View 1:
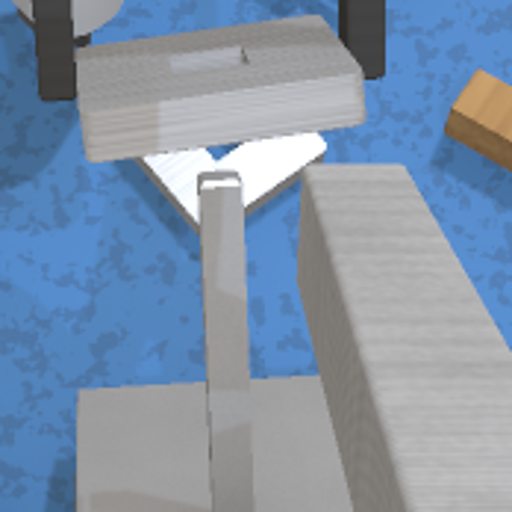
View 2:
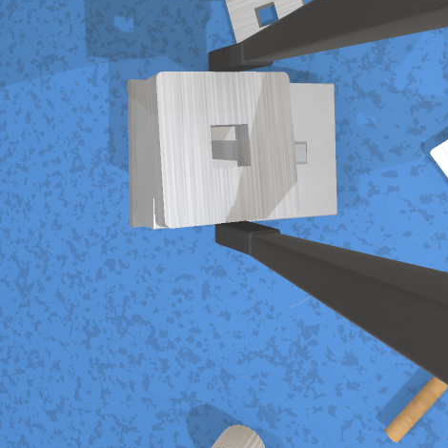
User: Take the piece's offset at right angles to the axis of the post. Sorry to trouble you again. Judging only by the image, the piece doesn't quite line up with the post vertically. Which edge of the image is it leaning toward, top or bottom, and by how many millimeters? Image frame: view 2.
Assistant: Top, 0.7 mm
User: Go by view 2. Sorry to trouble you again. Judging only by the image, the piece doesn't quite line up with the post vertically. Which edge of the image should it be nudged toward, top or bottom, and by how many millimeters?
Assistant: Bottom, 0.7 mm
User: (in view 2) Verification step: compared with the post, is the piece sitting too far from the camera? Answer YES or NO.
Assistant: NO
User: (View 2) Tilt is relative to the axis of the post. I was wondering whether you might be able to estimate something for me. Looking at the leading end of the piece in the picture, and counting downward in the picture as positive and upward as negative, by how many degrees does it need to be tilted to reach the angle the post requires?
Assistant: -4°
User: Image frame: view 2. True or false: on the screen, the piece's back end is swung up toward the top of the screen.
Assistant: True
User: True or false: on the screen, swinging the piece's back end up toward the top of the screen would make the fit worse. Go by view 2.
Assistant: True
